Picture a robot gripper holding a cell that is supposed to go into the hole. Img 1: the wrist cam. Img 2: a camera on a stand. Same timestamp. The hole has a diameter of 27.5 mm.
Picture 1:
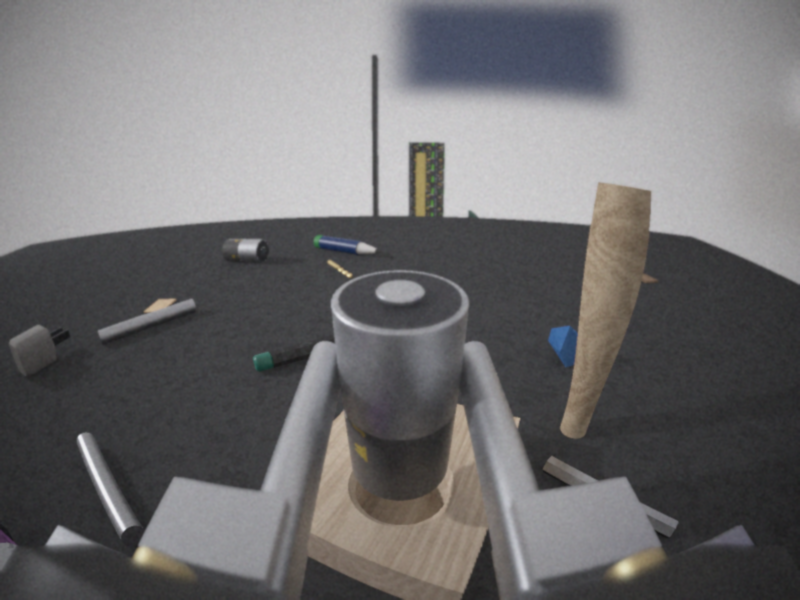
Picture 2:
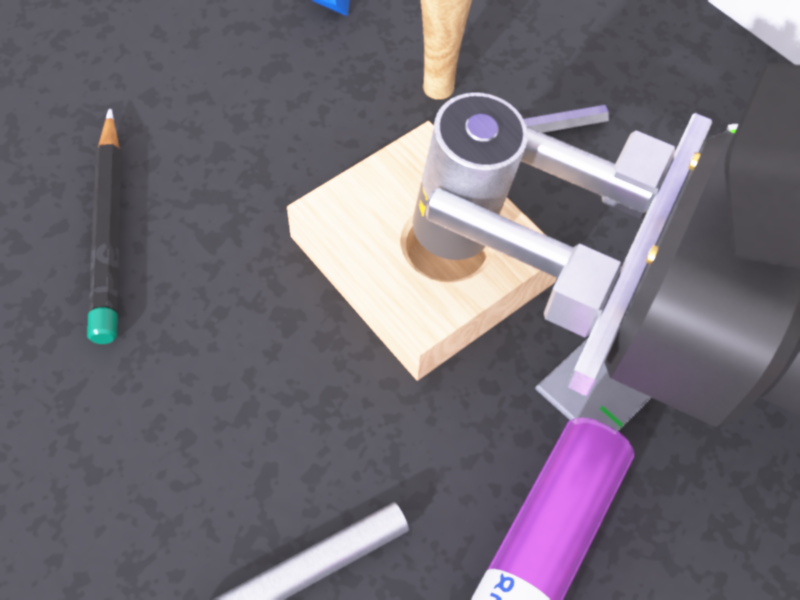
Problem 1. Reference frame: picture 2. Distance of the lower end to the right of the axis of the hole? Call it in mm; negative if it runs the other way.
0.9
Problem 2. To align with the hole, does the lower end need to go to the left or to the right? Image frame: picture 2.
Left
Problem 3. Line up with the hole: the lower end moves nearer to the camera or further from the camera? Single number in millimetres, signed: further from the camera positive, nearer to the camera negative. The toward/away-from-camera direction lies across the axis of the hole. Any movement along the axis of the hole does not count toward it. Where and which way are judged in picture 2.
0.9
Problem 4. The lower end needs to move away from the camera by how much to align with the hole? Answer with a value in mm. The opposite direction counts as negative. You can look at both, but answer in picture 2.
0.9
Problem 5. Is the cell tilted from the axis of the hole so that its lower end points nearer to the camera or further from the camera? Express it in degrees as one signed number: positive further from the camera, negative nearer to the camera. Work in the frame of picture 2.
1.9
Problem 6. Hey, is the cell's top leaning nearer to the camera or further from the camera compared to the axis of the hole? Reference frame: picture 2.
Nearer
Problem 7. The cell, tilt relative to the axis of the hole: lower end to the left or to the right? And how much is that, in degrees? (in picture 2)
5.5 deg left
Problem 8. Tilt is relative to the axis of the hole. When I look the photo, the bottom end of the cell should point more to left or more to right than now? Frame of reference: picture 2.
right
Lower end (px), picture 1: (399, 461)
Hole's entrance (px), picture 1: (401, 483)
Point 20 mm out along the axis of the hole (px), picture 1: (402, 435)
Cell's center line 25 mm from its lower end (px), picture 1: (399, 395)
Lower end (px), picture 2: (452, 225)
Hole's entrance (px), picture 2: (447, 241)
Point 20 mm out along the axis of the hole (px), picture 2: (451, 206)
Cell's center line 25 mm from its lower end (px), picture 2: (465, 181)
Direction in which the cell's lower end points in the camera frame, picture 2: [-0.11, 0.46, 0.88]
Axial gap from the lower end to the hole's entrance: 11.1 mm
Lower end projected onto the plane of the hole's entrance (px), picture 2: (449, 244)
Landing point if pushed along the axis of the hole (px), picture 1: (399, 486)
